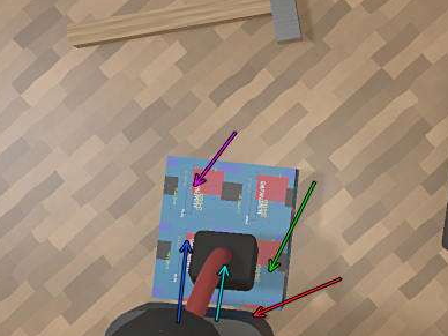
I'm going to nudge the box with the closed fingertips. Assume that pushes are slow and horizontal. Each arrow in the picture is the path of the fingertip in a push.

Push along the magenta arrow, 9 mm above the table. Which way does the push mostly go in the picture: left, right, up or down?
down

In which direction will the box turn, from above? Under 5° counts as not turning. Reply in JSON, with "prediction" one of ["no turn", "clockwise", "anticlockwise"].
{"prediction": "anticlockwise"}
